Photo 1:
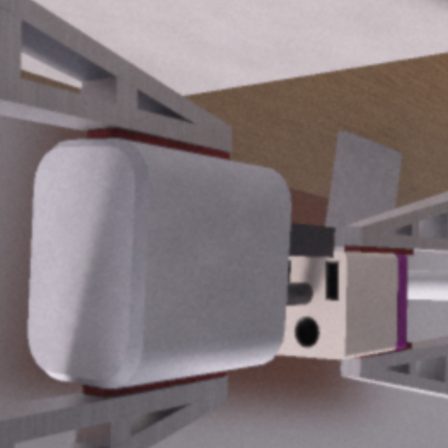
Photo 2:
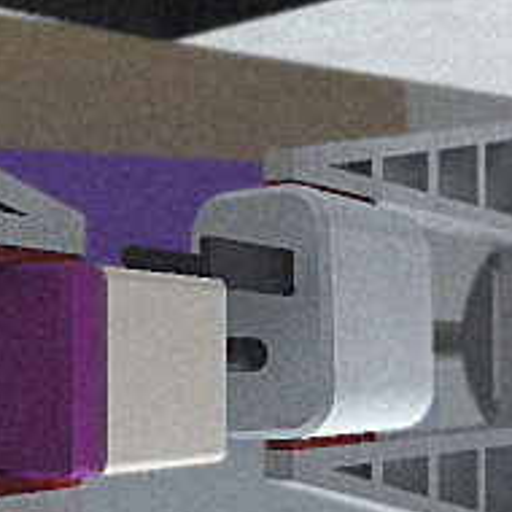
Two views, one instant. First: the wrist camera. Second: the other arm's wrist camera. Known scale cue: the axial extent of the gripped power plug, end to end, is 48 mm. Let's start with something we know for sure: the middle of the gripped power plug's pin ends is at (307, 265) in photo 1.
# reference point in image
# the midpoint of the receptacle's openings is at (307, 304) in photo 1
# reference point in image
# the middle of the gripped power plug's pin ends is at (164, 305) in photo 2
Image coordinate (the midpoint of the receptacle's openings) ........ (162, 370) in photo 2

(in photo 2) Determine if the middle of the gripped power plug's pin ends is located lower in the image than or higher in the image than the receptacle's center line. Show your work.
Tip at (164, 305), receptacle at (162, 370)
Gap along the axis ≈ 0.7 mm
Pushed straight in, it lands at (160, 305)
Its miss has a component of 64.6 px up in the image
Scale that way ≈ 8.0 px/mm
Offset = 64.6 / 8.0 = 8.1 mm
Answer: higher

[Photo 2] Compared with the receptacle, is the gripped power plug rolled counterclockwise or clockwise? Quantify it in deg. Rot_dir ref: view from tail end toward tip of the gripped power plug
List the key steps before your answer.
Across its tip, its midline runs from (162, 240) to (166, 371)
Matched to the receptacle, that would run from (164, 240) to (164, 371)
So it's rolled about 2° clockwise
Answer: 2° clockwise
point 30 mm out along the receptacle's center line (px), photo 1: (186, 311)
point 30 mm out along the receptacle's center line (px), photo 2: (306, 370)
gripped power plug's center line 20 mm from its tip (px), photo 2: (265, 313)
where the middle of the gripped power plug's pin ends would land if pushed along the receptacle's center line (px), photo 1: (309, 265)
